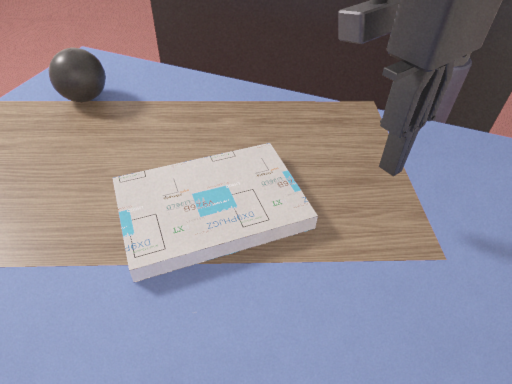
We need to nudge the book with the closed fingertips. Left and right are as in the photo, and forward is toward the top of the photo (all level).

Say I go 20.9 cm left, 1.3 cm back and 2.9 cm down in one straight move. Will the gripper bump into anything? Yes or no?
No
